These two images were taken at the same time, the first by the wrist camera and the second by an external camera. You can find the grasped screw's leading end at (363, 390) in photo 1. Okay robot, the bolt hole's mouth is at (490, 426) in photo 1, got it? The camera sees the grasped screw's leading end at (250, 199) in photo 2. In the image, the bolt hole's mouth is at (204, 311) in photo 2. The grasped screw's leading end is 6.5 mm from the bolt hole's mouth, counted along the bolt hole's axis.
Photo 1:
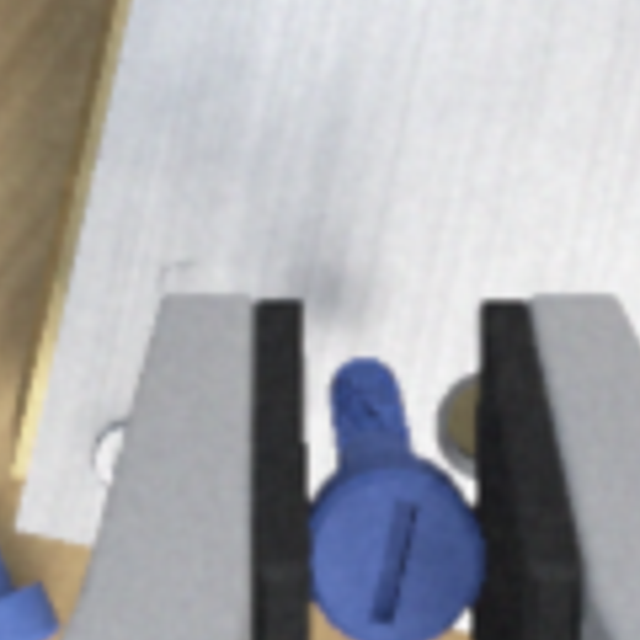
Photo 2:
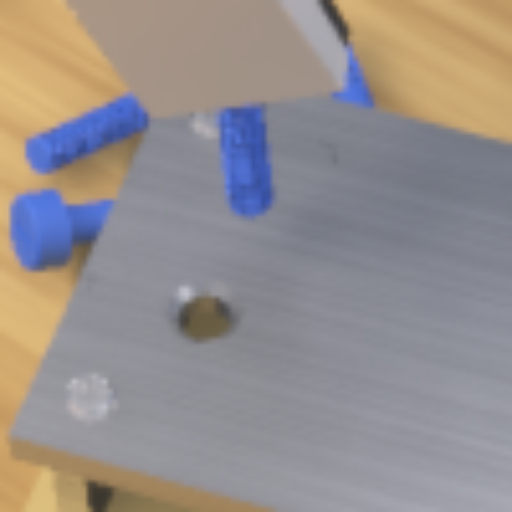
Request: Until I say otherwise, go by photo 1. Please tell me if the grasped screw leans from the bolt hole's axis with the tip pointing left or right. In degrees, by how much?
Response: 0°

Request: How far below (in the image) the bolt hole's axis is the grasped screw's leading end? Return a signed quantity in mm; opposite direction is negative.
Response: -3.4

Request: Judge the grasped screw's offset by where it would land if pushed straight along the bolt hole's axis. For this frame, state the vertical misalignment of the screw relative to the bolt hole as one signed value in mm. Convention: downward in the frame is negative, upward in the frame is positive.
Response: +3.4 mm

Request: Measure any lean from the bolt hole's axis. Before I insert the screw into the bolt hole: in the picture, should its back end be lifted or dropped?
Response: Lifted

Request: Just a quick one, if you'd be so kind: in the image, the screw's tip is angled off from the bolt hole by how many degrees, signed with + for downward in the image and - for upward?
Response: -2°
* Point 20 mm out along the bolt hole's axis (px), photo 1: (527, 515)
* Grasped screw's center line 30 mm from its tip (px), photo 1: (392, 554)
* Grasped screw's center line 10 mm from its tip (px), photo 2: (242, 128)
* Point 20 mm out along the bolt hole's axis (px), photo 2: (192, 171)
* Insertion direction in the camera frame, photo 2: [0.12, 0.62, 0.77]
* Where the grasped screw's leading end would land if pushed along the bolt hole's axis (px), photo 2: (254, 244)
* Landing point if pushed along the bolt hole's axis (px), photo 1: (359, 367)

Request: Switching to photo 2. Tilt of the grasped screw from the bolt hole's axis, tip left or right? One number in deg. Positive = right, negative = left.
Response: +2

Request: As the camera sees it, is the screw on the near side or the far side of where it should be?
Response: the far side
